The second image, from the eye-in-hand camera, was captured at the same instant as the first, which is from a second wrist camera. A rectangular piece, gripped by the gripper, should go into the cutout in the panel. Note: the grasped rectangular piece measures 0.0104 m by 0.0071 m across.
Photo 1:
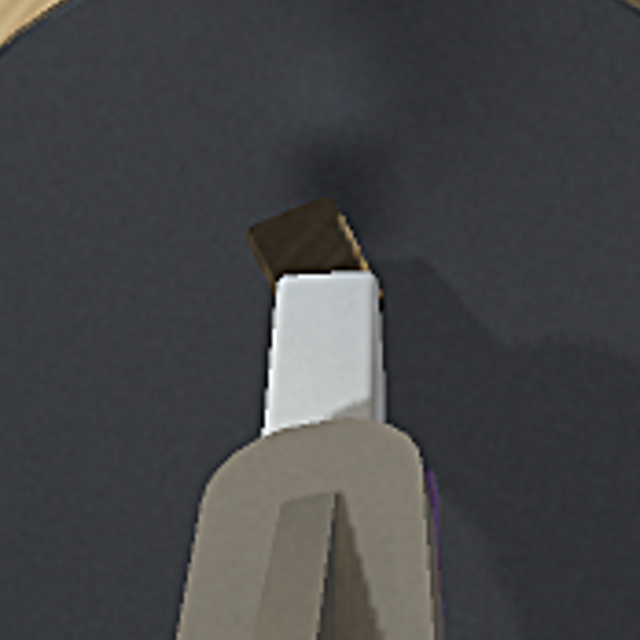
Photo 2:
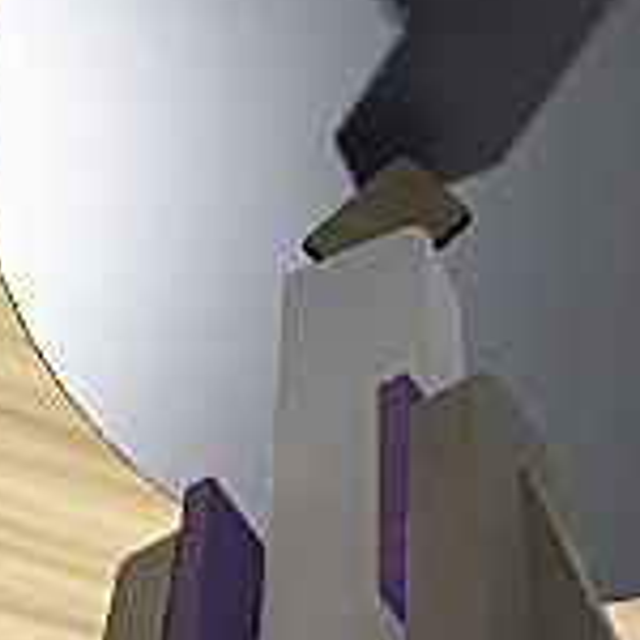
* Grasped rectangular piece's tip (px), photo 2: (370, 292)
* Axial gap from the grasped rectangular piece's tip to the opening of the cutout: 10.8 mm
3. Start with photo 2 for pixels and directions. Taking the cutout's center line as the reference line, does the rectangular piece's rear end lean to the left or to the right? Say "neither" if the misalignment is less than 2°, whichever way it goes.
neither
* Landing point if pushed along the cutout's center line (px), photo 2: (371, 218)
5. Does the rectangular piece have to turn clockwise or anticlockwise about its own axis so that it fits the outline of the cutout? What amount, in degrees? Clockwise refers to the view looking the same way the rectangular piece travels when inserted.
Anticlockwise, 20.8°
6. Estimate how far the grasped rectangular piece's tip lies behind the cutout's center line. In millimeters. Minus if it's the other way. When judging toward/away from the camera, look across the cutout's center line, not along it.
-1.1
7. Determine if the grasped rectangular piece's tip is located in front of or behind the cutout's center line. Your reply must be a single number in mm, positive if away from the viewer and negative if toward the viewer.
-1.1
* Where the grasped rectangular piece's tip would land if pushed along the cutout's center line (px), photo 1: (334, 263)
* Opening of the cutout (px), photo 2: (386, 231)
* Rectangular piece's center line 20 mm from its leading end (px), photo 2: (370, 453)
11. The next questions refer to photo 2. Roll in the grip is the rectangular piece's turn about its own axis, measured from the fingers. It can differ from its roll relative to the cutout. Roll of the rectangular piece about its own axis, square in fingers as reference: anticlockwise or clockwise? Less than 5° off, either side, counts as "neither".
Clockwise
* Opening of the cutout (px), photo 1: (315, 270)
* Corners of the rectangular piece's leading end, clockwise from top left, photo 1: (276, 276), (377, 270), (385, 402), (285, 407)
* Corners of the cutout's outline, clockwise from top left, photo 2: (296, 246), (404, 150), (478, 217), (370, 311)
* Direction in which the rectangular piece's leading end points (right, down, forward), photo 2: [0.01, -0.41, 0.91]
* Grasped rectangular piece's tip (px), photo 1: (331, 339)
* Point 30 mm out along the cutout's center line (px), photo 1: (300, 511)
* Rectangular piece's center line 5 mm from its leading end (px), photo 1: (329, 378)
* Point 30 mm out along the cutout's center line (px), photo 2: (388, 461)
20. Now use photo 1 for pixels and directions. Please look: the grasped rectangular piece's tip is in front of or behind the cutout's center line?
In front
